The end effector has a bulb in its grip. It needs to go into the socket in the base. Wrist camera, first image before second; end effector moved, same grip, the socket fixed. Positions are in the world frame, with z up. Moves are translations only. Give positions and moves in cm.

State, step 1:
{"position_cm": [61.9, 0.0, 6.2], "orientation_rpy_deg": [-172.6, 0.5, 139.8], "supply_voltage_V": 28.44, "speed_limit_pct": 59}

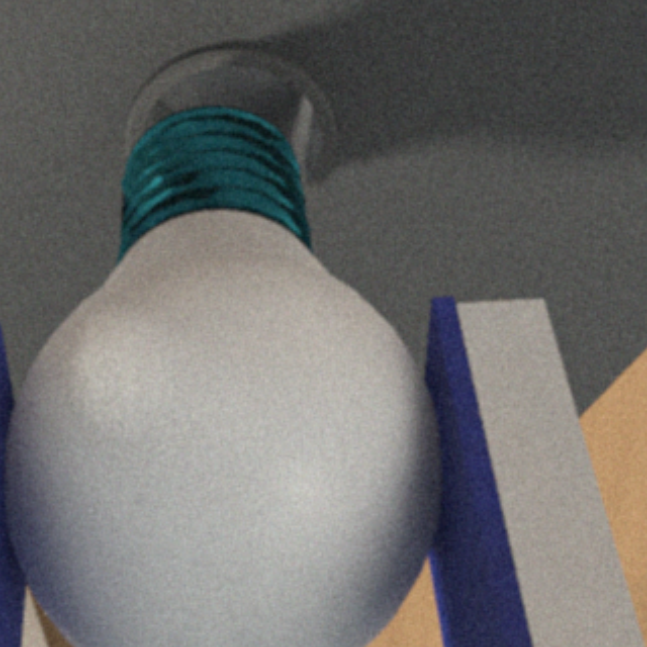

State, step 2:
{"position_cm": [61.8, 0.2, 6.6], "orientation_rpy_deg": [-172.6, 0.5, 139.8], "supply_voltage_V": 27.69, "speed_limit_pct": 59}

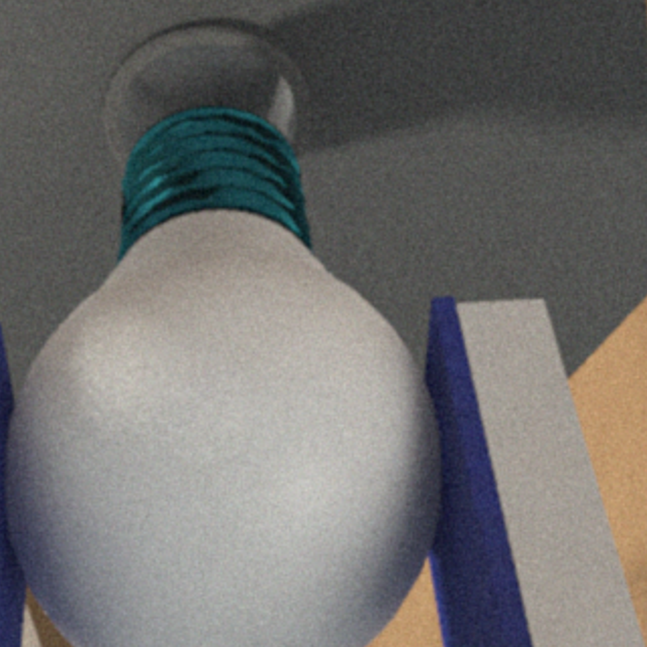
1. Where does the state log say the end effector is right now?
[61.8, 0.2, 6.6]

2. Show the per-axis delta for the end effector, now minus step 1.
[-0.1, 0.2, 0.4]
